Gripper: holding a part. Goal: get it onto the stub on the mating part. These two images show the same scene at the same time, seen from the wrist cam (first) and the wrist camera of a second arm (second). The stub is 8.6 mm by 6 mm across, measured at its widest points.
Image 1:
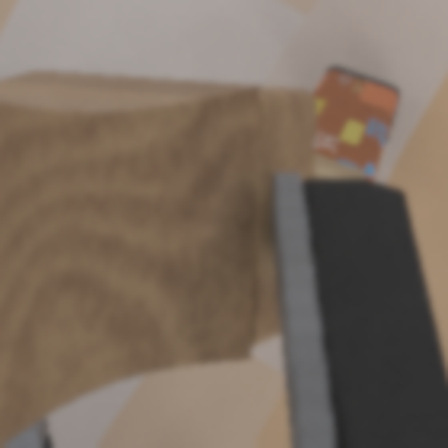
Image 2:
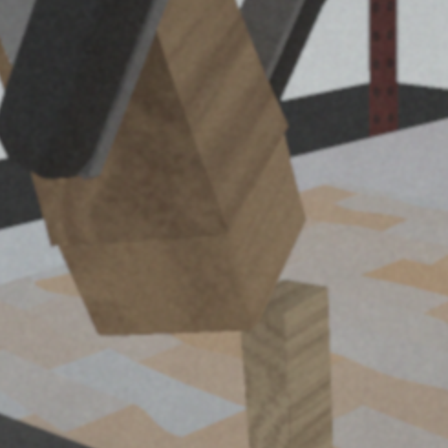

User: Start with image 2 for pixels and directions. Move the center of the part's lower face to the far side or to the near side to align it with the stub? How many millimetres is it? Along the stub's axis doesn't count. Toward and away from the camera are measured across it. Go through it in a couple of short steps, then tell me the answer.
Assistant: Image 2: leading end at (205, 275), stub at (283, 295)
Image 1: leading end at (200, 193), stub at (278, 267)
Let g be the gap along the axis, d the offset away from image 2's camera, and s the offset to the right in image 2
s ≈ -8.0 mm
In image 2 it looks 2.4 mm out along the axis: 0.94 g + 0.34 d + 0.01 s = 2.4
In image 1 it looks -1.8 mm out along the axis: 0.3 g - 0.7 d + 0.65 s = -1.8
Solving: g = 3.8 mm, d = -3.2 mm
Answer: 3.2 mm to the far side
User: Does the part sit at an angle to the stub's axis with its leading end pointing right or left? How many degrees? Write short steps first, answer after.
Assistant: Leading end at (205, 275)
10 mm back along its center line: (174, 188)
If it were straight, that would be at (196, 176)
The difference has a component of 21.7 px left
At about 10.48 px/mm, that's 21.7 / 10.48 = 2.1 mm
Its rear end leans asin(2.1 / 10) = 12° that way, so its leading end points right
Answer: 12° right
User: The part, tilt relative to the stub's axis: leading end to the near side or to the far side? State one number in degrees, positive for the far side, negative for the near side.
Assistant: +12
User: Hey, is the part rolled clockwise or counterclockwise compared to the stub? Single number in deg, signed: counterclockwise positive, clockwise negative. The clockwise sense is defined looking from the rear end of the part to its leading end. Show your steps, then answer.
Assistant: Across its leading end, its midline runs from (130, 280) to (284, 270)
Matched to the stub, that would run from (141, 266) to (274, 285)
So it's rolled about 17° counterclockwise
Answer: +17
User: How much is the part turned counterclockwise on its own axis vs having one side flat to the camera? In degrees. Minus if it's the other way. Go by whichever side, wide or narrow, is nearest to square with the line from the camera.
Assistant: -29
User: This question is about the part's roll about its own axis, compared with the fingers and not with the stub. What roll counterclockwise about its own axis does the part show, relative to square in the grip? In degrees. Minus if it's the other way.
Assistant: -3
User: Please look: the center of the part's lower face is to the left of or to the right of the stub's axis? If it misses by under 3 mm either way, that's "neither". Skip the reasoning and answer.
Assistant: Left
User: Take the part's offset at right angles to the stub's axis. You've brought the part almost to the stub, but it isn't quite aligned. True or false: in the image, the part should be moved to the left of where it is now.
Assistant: False
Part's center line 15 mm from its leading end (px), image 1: (103, 210)
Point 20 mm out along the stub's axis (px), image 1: (236, 354)
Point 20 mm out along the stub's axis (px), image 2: (273, 98)
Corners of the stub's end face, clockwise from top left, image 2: (236, 303), (283, 278), (329, 287), (284, 313)
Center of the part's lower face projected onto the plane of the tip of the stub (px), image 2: (208, 311)
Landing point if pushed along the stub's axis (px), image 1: (209, 182)
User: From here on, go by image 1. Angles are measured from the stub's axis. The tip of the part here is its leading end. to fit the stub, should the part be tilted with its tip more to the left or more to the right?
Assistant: left
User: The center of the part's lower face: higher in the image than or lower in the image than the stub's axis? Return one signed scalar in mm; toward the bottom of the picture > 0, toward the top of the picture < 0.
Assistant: -6.4
